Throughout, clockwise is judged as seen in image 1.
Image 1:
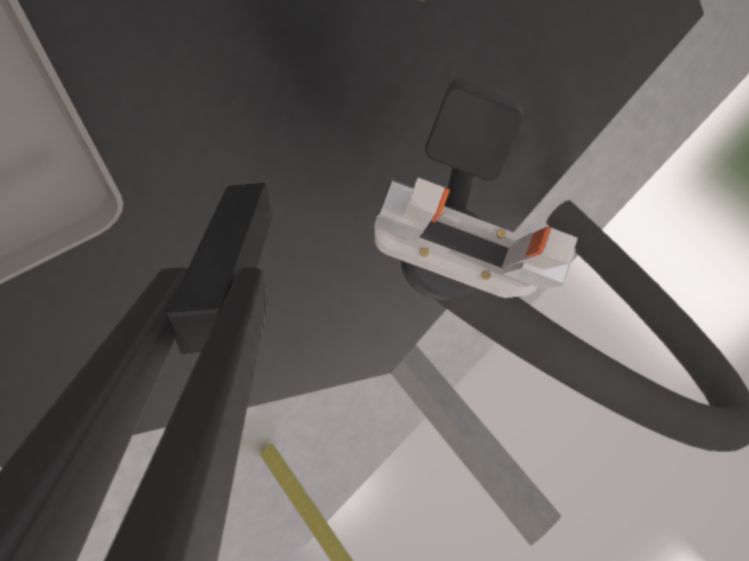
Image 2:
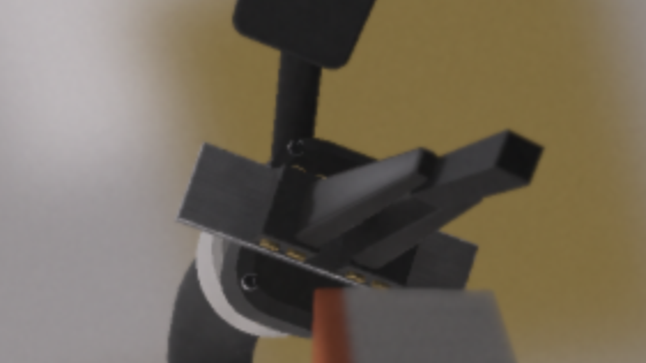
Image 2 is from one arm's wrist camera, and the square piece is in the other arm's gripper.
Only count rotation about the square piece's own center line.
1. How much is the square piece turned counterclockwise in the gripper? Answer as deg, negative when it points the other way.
4
